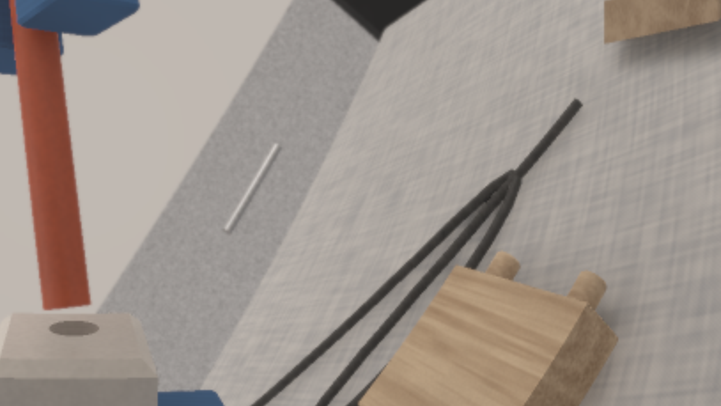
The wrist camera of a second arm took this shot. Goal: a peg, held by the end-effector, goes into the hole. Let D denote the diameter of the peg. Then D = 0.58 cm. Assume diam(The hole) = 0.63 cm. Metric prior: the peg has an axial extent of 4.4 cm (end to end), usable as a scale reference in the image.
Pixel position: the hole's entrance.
(73, 328)
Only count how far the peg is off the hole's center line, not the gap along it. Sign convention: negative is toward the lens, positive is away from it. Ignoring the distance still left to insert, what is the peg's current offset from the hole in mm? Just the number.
-3.0
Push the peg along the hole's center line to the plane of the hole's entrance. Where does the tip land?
(67, 335)
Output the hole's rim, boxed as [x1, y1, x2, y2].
[48, 320, 98, 336]
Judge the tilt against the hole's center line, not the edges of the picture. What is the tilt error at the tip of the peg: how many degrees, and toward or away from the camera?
15° toward the camera
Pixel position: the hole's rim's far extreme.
(73, 320)
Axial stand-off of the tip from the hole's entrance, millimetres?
3.6 mm
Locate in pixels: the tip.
(67, 307)
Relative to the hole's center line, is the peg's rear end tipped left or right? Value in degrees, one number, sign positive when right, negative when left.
-7
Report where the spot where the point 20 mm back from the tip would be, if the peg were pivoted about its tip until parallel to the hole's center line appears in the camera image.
(67, 140)
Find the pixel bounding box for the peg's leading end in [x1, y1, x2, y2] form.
[43, 304, 91, 310]
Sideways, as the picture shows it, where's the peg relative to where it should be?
Too far left
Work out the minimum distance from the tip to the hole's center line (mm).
3.1
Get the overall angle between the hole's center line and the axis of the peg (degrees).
16
